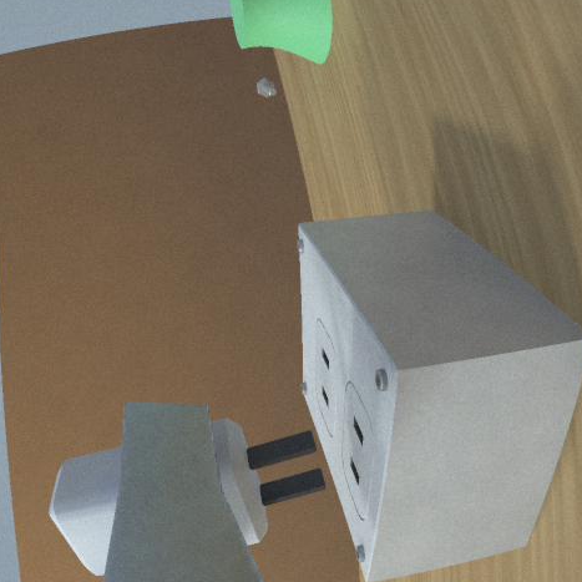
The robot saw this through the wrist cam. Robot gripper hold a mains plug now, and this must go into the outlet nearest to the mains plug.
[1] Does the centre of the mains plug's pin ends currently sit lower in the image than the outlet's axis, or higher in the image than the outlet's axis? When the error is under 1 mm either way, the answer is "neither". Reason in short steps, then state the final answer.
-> Tip at (319, 459), outlet at (356, 451)
Gap along the axis ≈ 9.5 mm
Pushed straight in, it lands at (357, 454)
Its miss has a component of 2.5 px toward the bottom of the picture
Scale that way ≈ 4.17 px/mm
Offset = 2.5 / 4.17 = 0.6 mm
=> neither
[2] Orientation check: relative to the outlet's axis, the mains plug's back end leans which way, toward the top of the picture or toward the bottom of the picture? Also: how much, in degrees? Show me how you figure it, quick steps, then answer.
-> Tip at (319, 459)
50 mm back along its center line: (121, 510)
If it were straight, that would be at (109, 483)
The difference has a component of 28.4 px toward the bottom of the picture
At about 4.04 px/mm, that's 28.4 / 4.04 = 7.0 mm
Its back end leans asin(7.0 / 50) = 8° that way, so its tip points toward the top of the picture
=> down, 8°
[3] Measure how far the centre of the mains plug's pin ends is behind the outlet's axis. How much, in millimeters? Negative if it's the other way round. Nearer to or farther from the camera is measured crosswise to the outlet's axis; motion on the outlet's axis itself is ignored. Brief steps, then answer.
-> Tip at (319, 459), outlet at (356, 451)
Gap along the axis ≈ 9.5 mm
Pushed straight in, it lands at (357, 454)
Its miss has a component of 0.8 px toward the viewer
Scale that way ≈ 1.01 px/mm
Offset = 0.8 / 1.01 = 0.8 mm
=> -0.8
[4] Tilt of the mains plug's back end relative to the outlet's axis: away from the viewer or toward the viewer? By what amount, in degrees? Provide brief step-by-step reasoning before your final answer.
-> If it were straight, the mains plug would be seen about 80° from end-on
It's seen about 89° from end-on
Its back end leans 89 - 80 = 9° away from the viewer, so its tip points toward the viewer
=> away, 9°
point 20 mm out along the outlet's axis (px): (275, 463)
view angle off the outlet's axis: 76°
